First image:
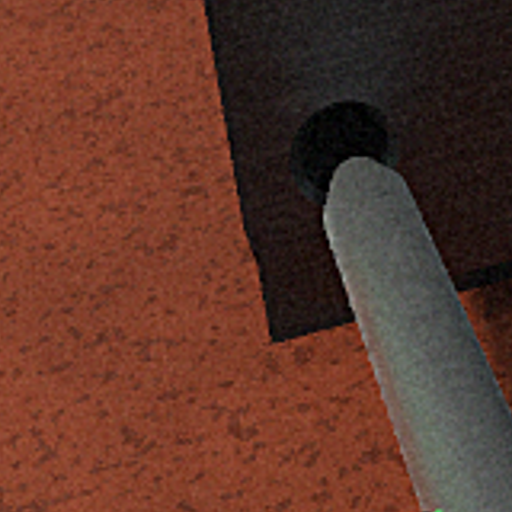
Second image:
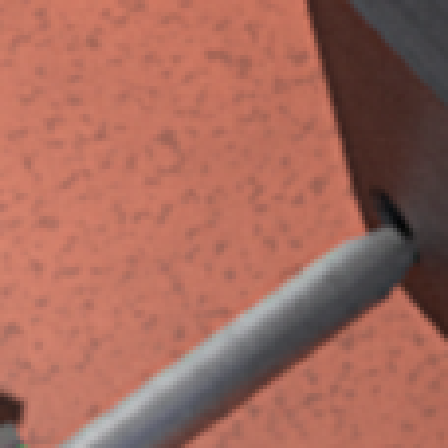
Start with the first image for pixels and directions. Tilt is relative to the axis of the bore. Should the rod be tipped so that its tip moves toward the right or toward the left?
Its tip should move toward the right.

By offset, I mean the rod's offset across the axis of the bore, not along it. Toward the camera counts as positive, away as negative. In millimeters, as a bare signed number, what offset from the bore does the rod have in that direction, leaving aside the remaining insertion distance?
-3.2

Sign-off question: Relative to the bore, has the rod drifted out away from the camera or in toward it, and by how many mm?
Out away from the camera, 3.2 mm

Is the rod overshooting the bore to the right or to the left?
right

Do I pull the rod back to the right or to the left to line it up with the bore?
left

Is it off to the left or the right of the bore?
right
